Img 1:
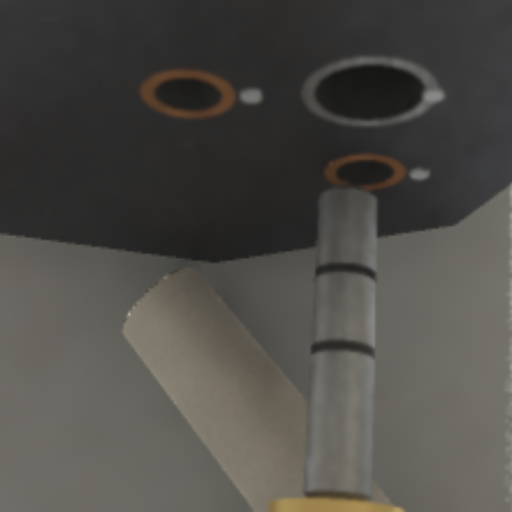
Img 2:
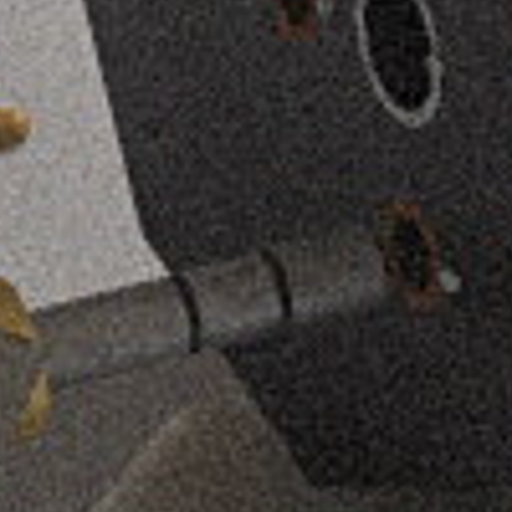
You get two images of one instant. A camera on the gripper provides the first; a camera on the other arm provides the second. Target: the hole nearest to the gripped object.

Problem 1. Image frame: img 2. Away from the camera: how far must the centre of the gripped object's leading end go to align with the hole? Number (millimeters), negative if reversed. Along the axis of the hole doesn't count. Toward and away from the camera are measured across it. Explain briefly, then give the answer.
Img 2: leading end at (379, 263), hole at (411, 254)
Img 1: leading end at (348, 191), hole at (364, 172)
Let g be the gap along the axis, d the offset away from img 2's camera, and s the offset downward in img 2
s ≈ 0.0 mm
In img 2 it looks 2.6 mm out along the axis: 0.9 g + 0.44 d = 2.6
In img 1 it looks -2.0 mm across the axis (right is positive): -0.92 d + 0.39 s = -2.0
Solving: g = 1.8 mm, d = 2.2 mm
So: -2.2

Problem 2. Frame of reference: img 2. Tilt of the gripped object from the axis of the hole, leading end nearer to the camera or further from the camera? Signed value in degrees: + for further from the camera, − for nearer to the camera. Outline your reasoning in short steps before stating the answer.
Leading end at (379, 263)
20 mm back along its center line: (142, 324)
If it were straight, that would be at (148, 328)
The difference has a component of 5.0 px further from the camera
At about 4.87 px/mm, that's 5.0 / 4.87 = 1.0 mm
Its back end leans asin(1.0 / 20) = 3° that way, so its leading end points nearer to the camera
So: -3
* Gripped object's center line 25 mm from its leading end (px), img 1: (339, 445)
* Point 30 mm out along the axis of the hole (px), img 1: (376, 482)
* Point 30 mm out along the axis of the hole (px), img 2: (58, 353)
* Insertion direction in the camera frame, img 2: [0.83, -0.20, 0.52]
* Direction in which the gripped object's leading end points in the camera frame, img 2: [0.86, -0.19, 0.47]
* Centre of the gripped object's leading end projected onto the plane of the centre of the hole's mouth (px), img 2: (400, 257)
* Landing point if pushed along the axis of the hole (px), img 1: (347, 176)
